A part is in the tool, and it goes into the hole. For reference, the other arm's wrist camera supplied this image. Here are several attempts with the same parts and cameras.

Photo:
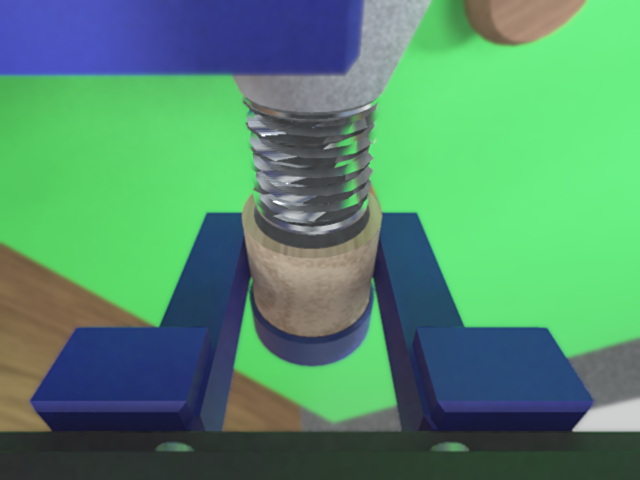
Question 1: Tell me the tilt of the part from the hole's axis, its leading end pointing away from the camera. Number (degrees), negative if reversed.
0

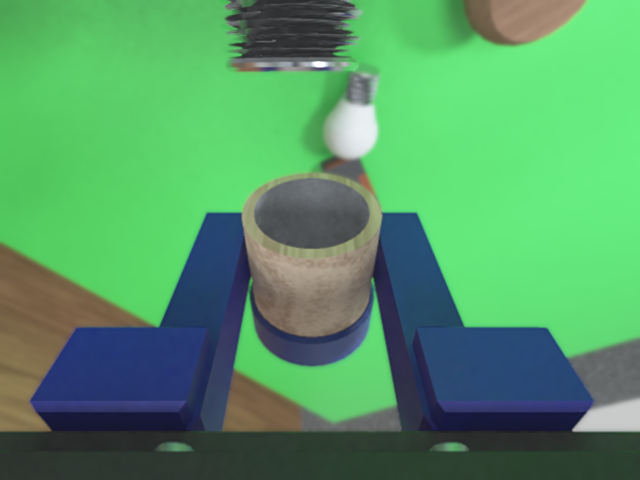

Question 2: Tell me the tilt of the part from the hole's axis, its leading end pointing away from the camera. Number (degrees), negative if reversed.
-17

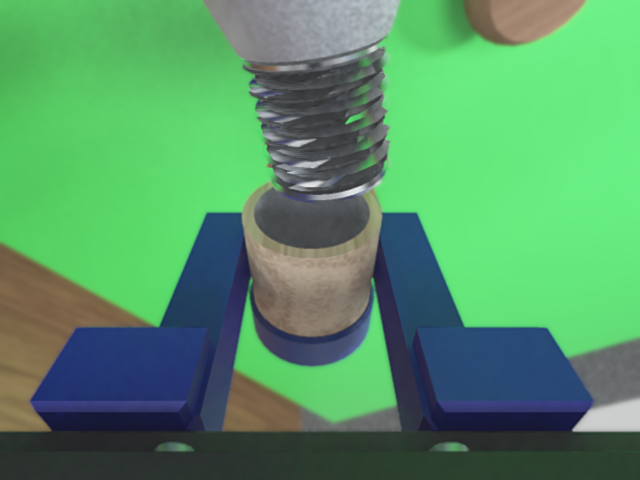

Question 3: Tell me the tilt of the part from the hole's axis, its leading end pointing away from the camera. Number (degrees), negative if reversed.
-1

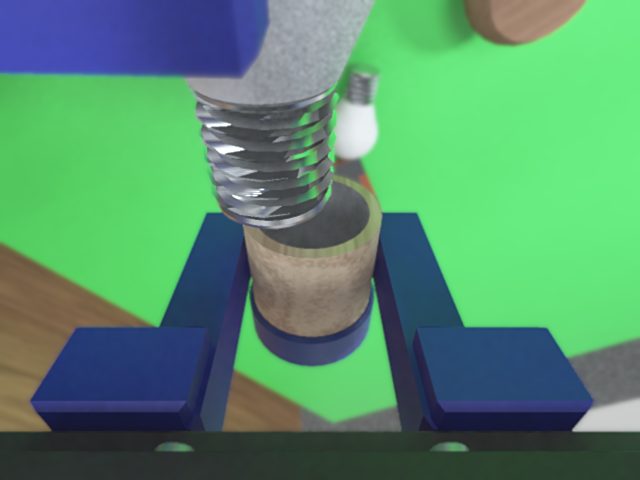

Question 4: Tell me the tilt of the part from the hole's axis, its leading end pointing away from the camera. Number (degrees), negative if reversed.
4

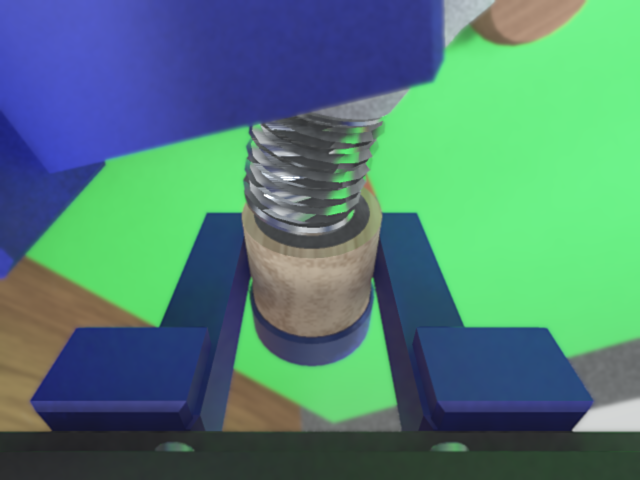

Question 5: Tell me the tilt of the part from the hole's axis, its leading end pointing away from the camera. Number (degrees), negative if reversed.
0

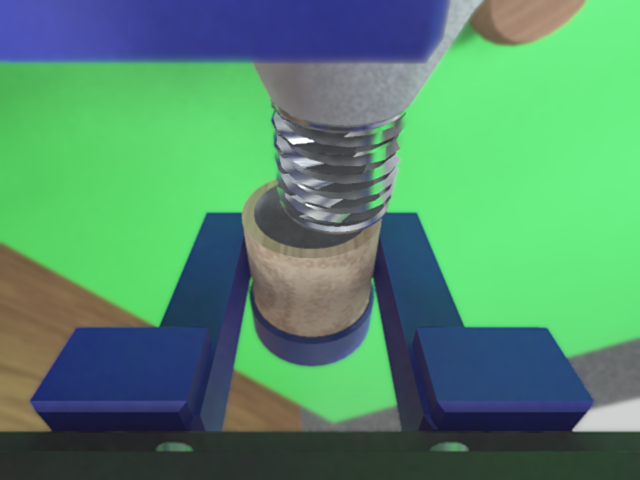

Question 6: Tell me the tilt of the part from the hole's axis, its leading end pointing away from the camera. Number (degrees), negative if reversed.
7

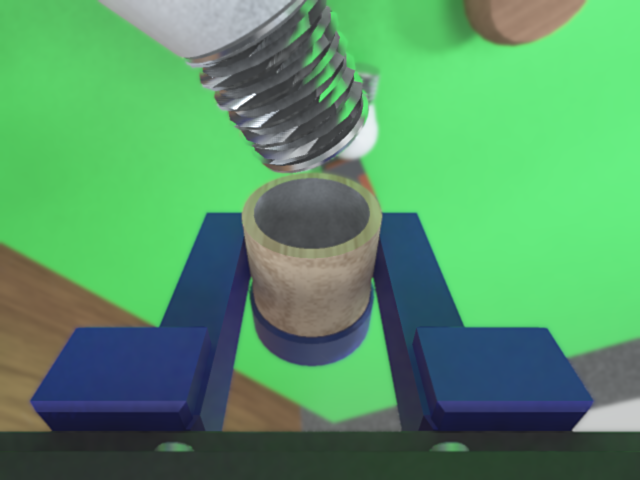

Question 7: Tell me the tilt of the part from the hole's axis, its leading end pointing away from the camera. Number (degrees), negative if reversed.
11

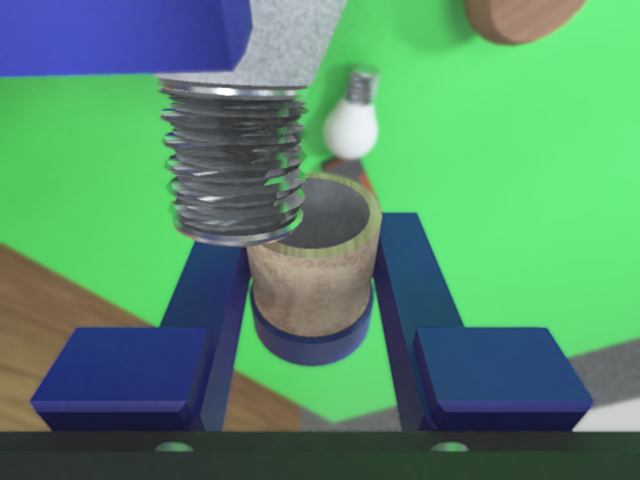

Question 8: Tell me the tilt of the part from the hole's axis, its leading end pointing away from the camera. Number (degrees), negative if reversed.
-15
